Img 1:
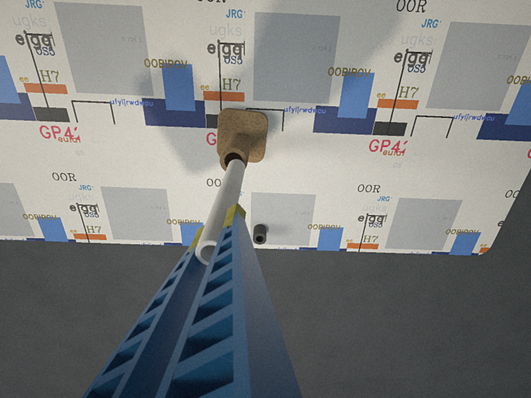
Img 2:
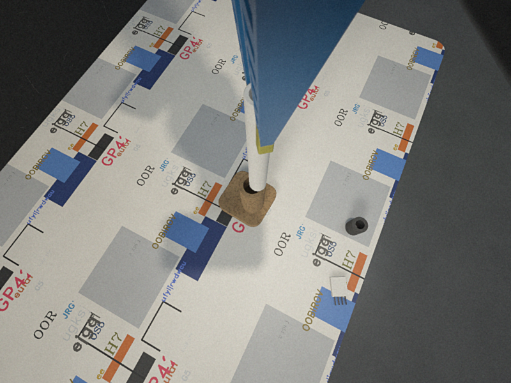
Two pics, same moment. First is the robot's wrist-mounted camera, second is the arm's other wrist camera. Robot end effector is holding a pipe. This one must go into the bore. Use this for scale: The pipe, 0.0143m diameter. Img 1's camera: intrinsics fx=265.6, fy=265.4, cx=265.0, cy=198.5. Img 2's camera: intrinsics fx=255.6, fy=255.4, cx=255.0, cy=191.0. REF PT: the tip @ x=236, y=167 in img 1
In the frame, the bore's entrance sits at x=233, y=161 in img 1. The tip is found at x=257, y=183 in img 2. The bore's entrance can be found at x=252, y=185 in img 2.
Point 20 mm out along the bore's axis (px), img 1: x=230, y=169
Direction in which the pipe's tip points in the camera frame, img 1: [0.00, -0.44, 0.90]
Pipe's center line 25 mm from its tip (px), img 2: x=258, y=172
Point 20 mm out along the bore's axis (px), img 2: x=251, y=177
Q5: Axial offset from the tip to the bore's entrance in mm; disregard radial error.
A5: Unclear at this size: roughly 1 to 24 mm. A closer look would help.
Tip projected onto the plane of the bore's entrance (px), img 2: x=257, y=184
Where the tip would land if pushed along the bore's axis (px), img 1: x=237, y=166
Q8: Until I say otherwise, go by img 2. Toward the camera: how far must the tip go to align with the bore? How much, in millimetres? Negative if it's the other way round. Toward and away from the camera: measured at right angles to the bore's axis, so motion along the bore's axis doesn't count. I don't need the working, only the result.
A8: 0.9
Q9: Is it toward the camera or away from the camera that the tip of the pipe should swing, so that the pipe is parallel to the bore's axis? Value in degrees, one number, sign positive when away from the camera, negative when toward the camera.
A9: 0.0
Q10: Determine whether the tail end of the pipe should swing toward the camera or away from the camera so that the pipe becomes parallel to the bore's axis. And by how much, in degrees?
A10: 0.0°
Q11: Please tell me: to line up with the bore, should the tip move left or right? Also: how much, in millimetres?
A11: Left, 4.8 mm
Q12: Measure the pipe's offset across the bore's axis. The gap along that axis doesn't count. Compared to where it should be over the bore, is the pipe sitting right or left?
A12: right
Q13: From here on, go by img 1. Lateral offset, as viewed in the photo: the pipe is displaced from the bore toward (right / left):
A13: Right
